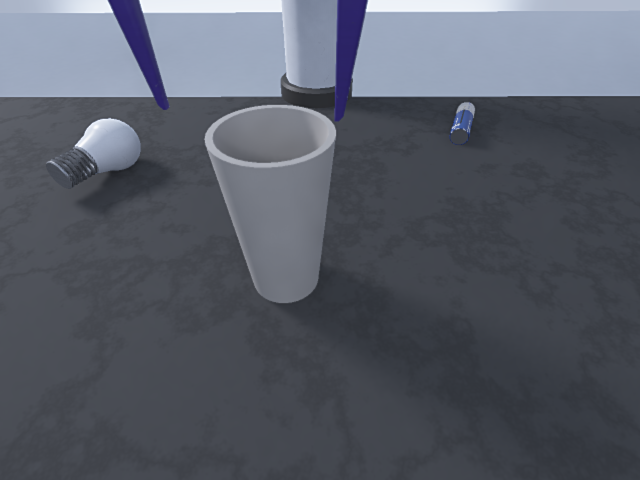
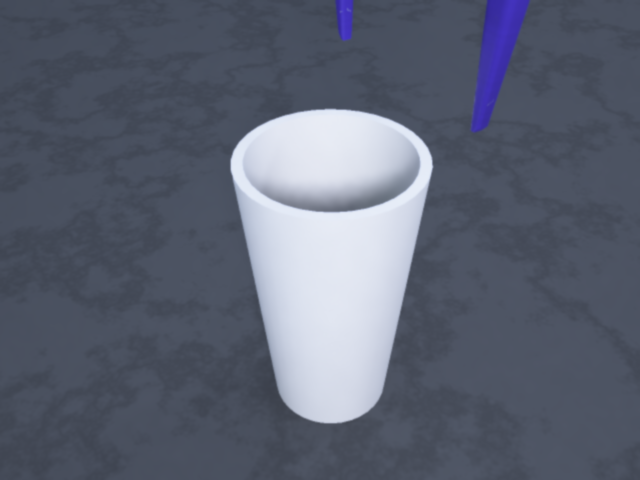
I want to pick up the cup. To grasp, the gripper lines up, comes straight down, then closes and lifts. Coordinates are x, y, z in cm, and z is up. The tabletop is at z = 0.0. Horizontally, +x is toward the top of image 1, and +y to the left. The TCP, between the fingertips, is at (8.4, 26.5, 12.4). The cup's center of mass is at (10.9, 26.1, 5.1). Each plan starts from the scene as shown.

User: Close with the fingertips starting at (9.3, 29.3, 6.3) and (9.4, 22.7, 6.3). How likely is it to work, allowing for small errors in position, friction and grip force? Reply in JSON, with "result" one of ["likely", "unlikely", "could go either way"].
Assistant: {"result": "could go either way"}

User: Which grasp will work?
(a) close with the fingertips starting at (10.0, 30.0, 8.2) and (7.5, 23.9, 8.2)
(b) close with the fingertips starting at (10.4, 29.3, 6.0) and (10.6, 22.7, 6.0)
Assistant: (b)

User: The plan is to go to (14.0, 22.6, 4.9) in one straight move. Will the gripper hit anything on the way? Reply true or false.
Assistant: true

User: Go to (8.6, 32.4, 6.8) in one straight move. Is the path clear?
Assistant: No.
